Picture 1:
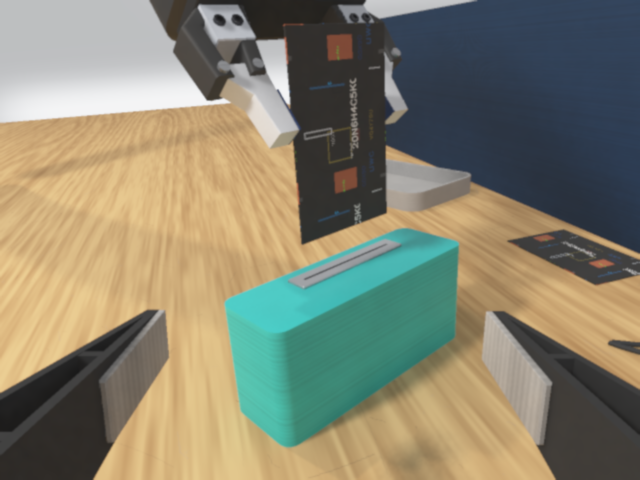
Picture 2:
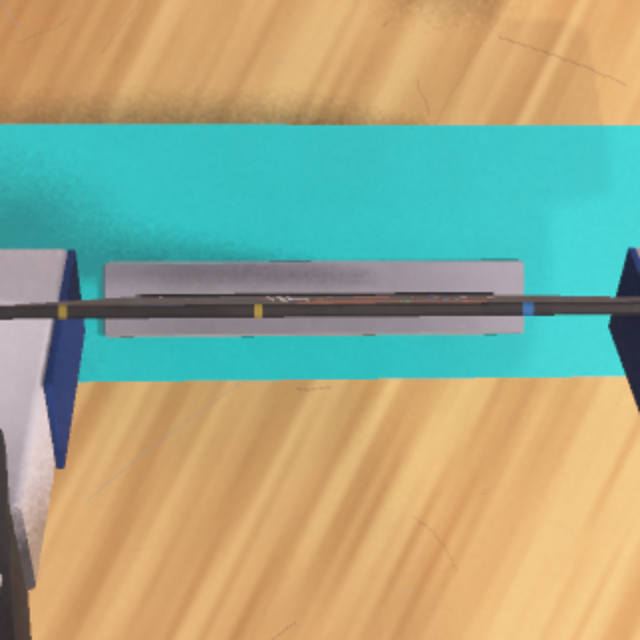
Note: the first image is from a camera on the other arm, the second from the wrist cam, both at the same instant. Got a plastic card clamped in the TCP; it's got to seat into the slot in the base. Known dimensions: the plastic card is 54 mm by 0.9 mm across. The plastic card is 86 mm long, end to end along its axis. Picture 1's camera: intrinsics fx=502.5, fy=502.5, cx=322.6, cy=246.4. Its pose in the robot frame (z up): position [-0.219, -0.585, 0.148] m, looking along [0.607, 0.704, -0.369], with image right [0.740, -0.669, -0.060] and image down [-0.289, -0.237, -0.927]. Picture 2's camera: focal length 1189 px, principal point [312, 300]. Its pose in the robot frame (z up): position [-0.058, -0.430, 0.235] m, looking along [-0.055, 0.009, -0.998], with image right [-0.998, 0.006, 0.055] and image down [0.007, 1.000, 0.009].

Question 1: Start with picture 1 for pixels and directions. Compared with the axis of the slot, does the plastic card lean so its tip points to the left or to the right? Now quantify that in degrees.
0.0°
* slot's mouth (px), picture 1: [348, 260]
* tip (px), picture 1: [347, 228]
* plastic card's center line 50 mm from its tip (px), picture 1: [342, 116]
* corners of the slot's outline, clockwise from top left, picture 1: [304, 278], [384, 243], [387, 244], [306, 279]
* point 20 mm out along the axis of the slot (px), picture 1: [346, 220]
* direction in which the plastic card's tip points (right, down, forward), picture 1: [0.06, 0.93, 0.37]
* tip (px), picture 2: [323, 299]
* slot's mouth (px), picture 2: [316, 298]
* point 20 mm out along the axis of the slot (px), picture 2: [324, 299]
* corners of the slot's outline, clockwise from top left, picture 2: [140, 294], [488, 292], [489, 302], [140, 304]
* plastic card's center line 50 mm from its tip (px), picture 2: [356, 303]
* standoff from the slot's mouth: 16.2 mm
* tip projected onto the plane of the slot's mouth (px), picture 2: [316, 298]
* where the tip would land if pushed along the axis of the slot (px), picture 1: [348, 260]
